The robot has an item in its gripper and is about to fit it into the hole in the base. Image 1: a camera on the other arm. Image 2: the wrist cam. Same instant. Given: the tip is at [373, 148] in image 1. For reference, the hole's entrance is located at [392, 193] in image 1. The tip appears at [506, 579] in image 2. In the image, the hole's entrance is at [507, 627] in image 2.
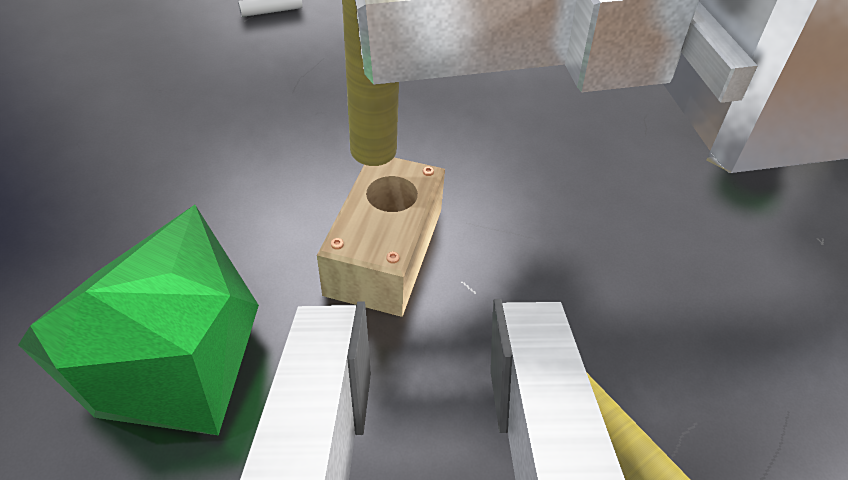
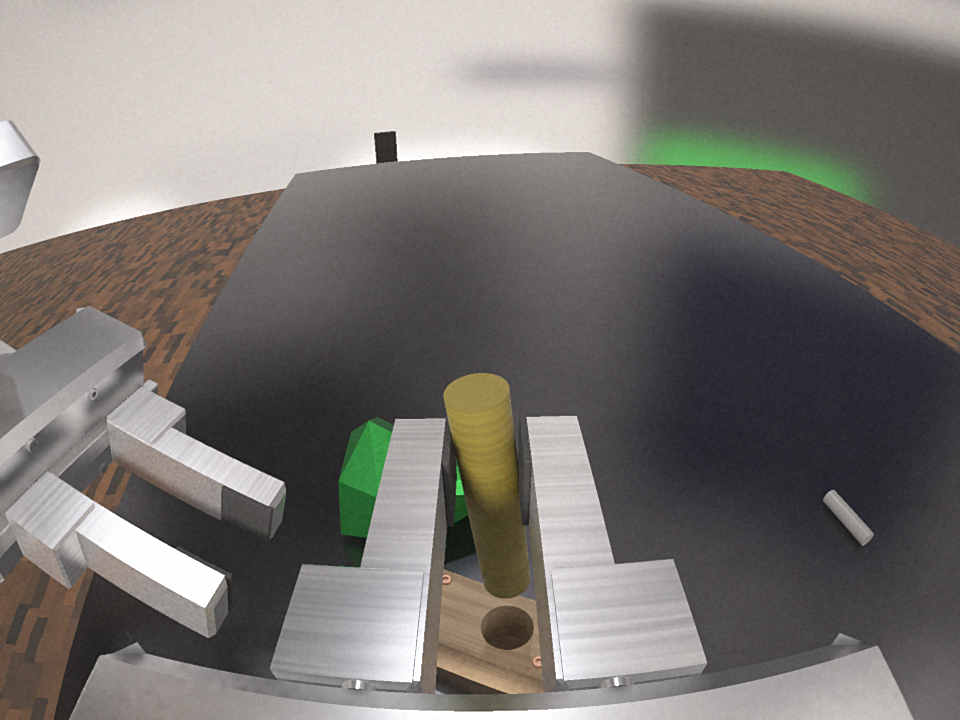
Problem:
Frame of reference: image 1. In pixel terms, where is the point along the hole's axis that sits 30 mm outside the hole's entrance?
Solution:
[392, 129]
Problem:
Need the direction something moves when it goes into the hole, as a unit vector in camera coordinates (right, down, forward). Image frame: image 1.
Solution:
[-0.04, 0.66, 0.75]
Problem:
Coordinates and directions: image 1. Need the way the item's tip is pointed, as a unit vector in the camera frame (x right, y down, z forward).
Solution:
[-0.06, 0.58, 0.81]
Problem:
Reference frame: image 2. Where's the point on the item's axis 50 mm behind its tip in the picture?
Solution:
[490, 476]
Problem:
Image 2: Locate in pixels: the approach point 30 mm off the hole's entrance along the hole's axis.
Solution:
[508, 582]
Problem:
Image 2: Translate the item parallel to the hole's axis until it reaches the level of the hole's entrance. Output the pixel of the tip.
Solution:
[506, 612]
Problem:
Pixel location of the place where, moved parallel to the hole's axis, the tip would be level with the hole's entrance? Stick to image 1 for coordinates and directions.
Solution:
[374, 195]
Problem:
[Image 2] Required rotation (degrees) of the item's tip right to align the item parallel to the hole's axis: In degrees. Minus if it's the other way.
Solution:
-5.9
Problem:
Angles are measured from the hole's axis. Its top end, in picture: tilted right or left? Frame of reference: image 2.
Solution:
left
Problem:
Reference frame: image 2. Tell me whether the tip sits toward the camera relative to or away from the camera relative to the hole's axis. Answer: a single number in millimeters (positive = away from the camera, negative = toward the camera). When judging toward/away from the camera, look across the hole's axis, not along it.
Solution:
7
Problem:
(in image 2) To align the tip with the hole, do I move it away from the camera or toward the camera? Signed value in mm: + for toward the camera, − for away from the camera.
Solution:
7
